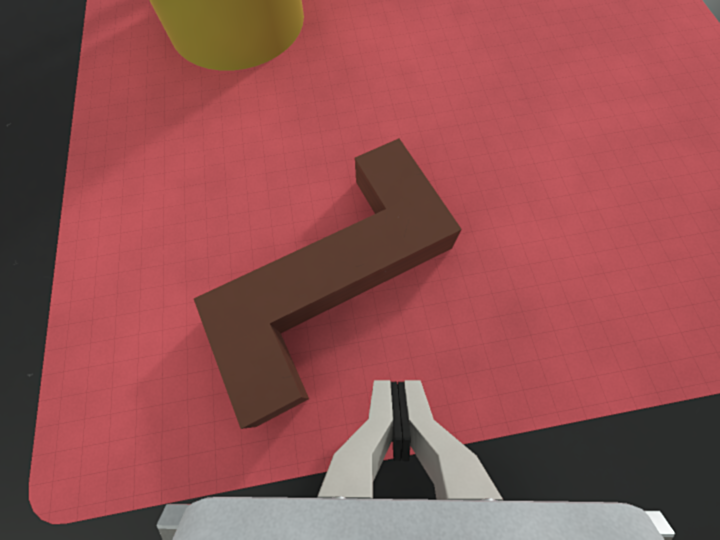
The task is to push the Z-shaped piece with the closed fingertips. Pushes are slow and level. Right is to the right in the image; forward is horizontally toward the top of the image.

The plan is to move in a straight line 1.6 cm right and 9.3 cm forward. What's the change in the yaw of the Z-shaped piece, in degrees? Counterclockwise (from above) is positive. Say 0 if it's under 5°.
25

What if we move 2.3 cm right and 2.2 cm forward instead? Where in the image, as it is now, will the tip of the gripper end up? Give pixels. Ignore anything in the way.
(455, 329)
